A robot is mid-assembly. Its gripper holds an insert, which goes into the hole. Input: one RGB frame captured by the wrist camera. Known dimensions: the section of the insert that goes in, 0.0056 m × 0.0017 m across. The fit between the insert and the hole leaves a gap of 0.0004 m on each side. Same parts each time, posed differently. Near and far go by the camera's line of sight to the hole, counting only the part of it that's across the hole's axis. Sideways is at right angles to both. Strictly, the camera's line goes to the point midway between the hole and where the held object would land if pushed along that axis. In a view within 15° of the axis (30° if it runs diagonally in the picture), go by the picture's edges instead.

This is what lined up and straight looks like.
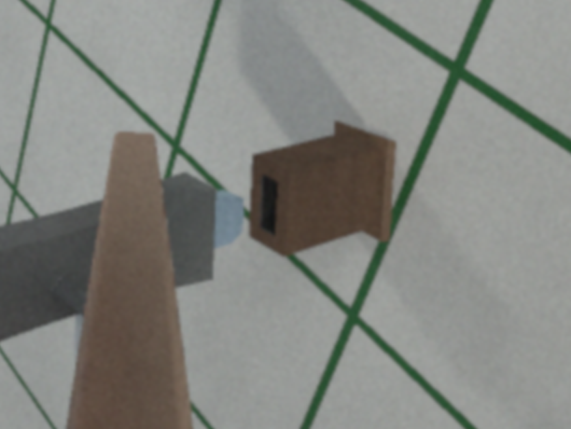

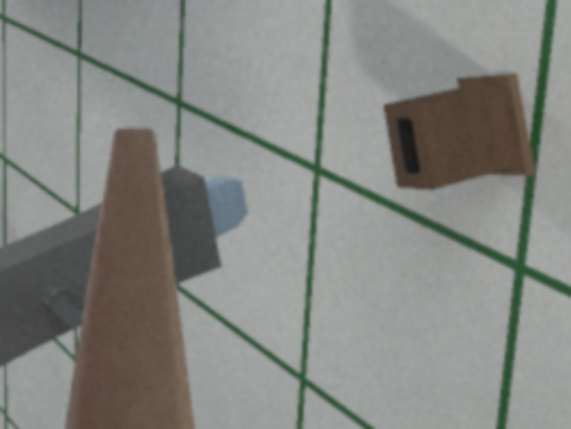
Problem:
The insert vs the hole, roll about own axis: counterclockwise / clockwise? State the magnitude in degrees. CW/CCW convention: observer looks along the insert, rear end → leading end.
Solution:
12.8 degrees clockwise

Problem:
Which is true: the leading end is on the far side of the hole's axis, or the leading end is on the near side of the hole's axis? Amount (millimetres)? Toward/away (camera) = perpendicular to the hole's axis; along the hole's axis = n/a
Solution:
1.7 mm to the far side

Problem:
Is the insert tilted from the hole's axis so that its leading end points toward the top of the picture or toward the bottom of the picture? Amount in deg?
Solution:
8.7 degrees up

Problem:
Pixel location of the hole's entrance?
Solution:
[408, 146]

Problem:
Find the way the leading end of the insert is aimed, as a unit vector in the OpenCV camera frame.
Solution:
[0.85, -0.27, 0.46]

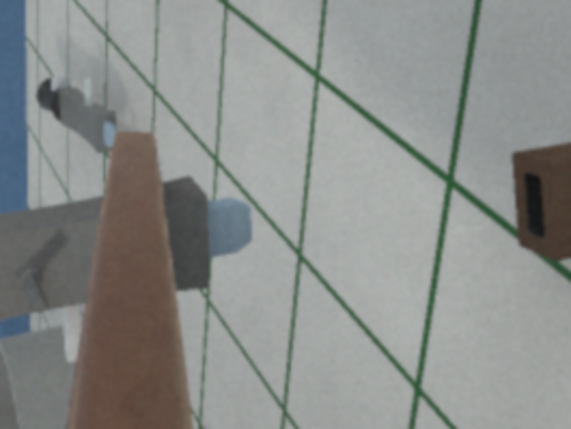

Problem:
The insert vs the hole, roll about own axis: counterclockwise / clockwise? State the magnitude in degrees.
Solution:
11.0 degrees clockwise

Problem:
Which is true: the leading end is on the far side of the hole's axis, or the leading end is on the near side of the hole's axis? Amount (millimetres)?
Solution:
10.1 mm to the far side

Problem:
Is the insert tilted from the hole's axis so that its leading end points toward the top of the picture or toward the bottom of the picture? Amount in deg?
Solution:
0.0 degrees

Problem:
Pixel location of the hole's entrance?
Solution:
[534, 205]

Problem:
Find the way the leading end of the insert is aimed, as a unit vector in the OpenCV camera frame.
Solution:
[0.95, -0.10, 0.28]

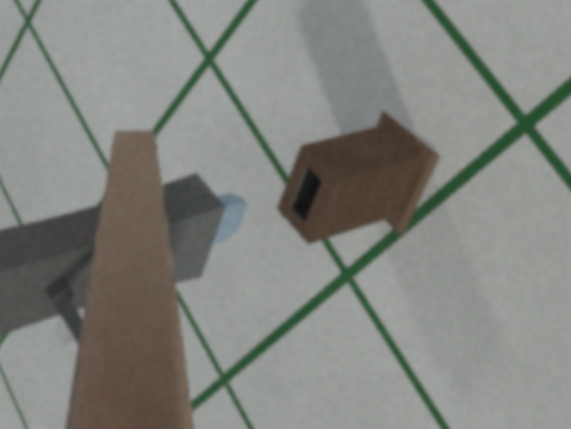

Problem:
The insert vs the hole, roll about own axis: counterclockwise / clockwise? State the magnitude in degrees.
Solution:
0.0 degrees

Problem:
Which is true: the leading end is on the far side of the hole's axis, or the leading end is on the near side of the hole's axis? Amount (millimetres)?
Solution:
0.1 mm to the near side

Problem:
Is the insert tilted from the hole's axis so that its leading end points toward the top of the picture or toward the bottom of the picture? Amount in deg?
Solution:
0.2 degrees up

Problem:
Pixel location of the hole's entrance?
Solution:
[305, 194]

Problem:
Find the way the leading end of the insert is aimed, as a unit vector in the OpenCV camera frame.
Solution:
[0.82, -0.10, 0.56]

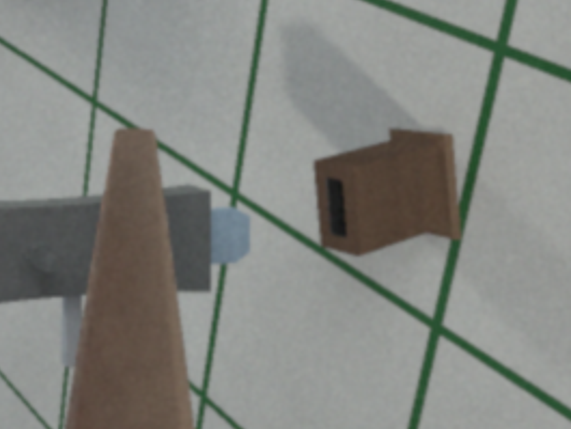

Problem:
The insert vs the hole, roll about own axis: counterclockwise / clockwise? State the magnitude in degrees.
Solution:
2.6 degrees counterclockwise

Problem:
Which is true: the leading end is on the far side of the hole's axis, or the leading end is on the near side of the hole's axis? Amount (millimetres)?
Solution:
1.2 mm to the far side

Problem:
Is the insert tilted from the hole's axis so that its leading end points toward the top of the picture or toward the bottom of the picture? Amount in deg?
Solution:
11.1 degrees down

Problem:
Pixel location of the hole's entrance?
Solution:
[336, 207]

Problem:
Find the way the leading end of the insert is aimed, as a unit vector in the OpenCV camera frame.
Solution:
[0.92, 0.03, 0.38]

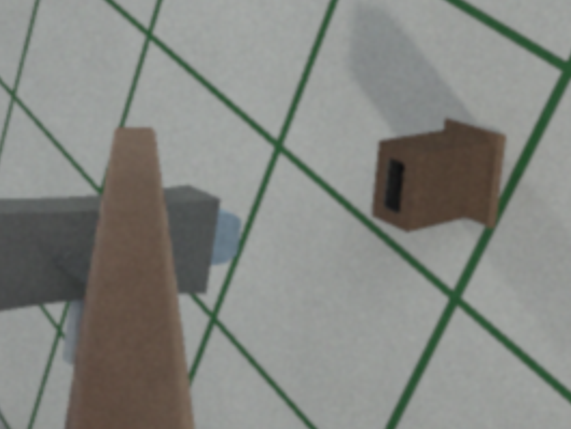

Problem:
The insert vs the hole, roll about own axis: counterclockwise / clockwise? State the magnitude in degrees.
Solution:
2.5 degrees counterclockwise

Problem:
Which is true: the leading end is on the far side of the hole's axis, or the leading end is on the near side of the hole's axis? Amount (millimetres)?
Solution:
0.9 mm to the far side

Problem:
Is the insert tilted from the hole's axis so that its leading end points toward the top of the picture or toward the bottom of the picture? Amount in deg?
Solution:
5.7 degrees down

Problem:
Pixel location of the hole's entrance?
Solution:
[393, 185]

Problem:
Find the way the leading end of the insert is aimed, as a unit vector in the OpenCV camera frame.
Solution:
[0.79, 0.09, 0.61]

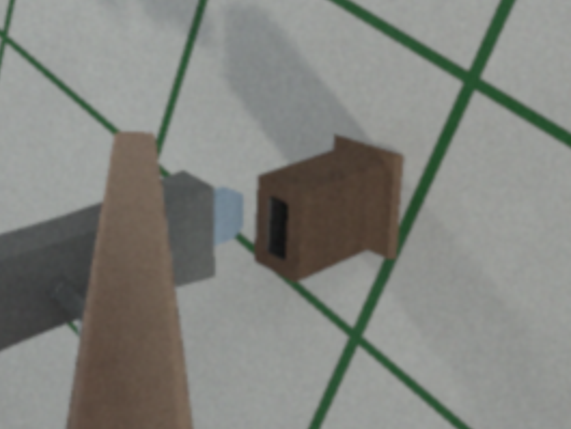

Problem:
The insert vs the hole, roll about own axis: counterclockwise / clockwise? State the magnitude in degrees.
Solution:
0.0 degrees

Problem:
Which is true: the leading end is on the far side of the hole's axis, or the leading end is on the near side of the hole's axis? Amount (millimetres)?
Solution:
4.1 mm to the far side

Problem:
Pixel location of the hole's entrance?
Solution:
[277, 228]

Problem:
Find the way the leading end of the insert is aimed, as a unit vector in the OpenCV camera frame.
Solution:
[0.83, -0.15, 0.54]

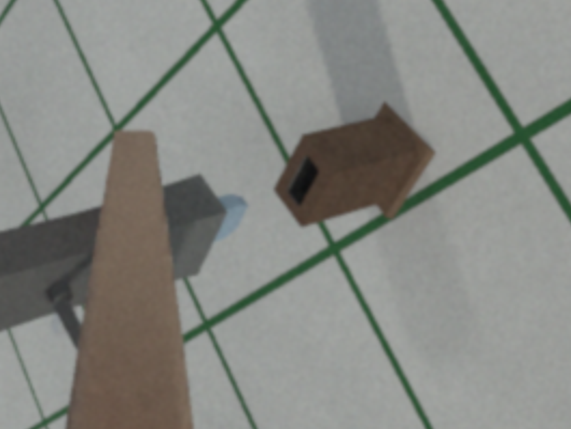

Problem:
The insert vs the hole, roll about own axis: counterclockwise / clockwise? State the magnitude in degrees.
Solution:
1.3 degrees counterclockwise

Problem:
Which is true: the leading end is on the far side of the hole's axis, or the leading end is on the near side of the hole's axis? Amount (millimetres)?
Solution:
3.1 mm to the near side

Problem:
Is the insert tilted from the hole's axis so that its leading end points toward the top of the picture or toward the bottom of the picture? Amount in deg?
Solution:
0.3 degrees up

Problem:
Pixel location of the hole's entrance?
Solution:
[302, 181]

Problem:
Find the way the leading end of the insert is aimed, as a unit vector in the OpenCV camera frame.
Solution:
[0.82, -0.10, 0.56]
